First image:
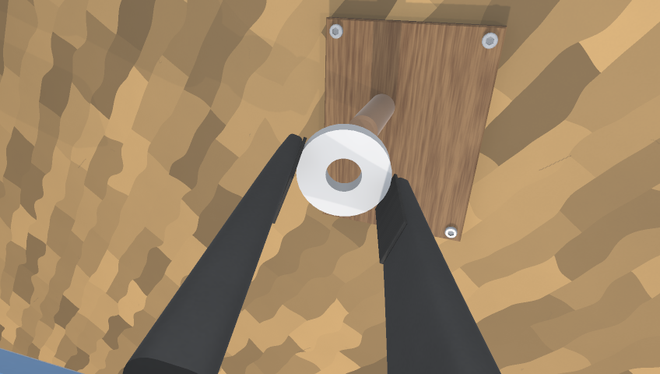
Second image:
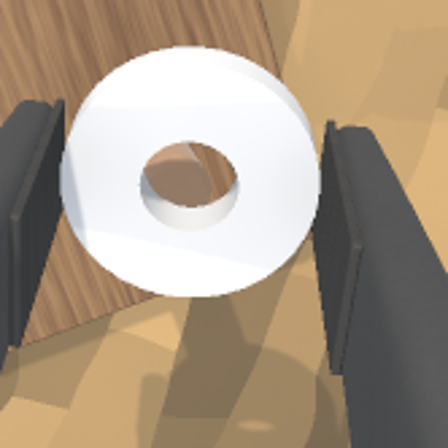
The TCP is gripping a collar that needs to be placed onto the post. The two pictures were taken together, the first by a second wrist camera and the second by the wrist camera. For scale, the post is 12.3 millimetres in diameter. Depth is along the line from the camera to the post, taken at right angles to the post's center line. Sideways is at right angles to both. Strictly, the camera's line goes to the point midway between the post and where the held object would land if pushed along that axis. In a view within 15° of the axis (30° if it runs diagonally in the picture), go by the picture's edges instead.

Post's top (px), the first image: [361, 131]
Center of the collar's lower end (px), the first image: [344, 167]
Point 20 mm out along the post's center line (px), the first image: [347, 149]
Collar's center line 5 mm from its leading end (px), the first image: [343, 173]
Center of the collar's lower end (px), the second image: [190, 165]
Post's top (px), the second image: [174, 195]
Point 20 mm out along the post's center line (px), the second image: [204, 249]
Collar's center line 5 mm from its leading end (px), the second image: [189, 181]
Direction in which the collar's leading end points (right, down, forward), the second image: [0.06, -0.45, 0.89]
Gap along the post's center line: 14.3 mm
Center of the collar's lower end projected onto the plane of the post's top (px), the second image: [170, 132]
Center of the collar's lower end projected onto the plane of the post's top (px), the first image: [354, 153]
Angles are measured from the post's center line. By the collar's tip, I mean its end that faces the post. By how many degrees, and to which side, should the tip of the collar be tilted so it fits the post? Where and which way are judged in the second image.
15° to the left
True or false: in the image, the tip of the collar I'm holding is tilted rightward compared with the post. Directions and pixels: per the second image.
True
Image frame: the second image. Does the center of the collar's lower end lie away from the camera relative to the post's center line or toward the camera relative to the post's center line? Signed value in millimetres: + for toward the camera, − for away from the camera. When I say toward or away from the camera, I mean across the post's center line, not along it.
9.3
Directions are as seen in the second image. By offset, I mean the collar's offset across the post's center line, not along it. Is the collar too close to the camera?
Yes.
